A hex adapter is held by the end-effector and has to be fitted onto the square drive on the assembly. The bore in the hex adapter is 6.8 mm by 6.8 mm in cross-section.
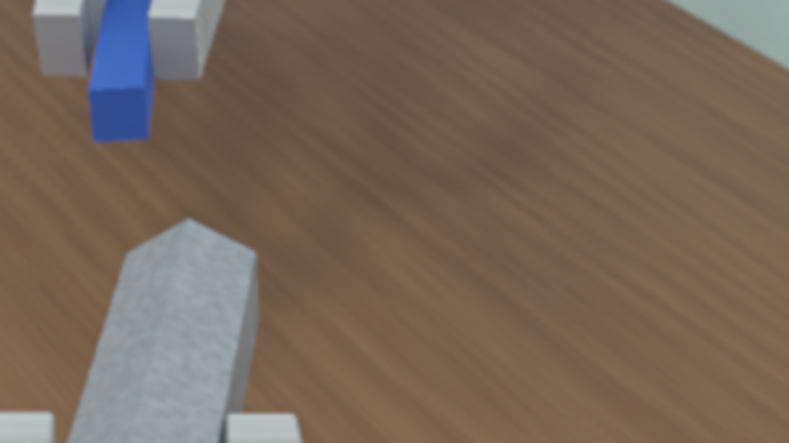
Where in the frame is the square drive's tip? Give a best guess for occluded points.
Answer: (118, 114)
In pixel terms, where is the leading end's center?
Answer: (193, 284)
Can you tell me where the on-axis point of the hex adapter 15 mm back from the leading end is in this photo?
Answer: (174, 363)
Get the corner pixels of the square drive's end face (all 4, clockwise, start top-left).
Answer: (88, 90), (144, 86), (148, 139), (93, 142)
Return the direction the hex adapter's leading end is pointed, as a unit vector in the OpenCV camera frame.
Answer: [0.13, -0.51, 0.85]
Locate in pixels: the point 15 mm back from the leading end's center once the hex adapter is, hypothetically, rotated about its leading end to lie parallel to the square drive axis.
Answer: (189, 362)
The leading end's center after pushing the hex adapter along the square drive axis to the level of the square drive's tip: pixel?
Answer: (204, 91)
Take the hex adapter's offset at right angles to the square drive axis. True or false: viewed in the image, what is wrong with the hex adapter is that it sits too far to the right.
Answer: True
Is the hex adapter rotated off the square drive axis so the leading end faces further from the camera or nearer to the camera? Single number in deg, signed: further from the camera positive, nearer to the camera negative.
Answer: -1
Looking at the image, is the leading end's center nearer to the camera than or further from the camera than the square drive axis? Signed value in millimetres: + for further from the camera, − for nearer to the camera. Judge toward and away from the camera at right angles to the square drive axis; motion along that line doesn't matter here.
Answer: -3.8
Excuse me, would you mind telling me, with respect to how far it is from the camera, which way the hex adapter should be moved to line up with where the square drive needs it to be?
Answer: Farther from the camera
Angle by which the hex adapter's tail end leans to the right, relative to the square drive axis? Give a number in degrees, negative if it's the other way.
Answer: -5
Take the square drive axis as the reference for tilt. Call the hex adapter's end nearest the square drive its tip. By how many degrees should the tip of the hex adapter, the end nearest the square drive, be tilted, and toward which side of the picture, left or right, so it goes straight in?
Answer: 5° to the left
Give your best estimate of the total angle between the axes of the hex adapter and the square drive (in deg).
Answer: 5
